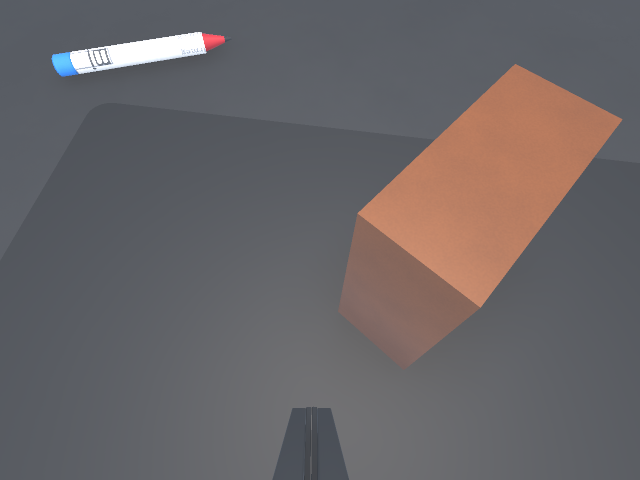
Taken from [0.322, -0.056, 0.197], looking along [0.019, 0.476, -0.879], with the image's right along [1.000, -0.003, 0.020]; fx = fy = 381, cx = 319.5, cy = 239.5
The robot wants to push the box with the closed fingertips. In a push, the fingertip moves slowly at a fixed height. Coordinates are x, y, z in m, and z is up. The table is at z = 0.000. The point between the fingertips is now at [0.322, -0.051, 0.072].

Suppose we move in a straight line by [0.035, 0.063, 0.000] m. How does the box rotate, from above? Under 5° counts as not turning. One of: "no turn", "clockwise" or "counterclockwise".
clockwise

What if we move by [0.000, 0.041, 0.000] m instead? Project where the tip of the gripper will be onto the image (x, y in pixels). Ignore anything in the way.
[312, 293]

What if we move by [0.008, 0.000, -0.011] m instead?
[336, 425]
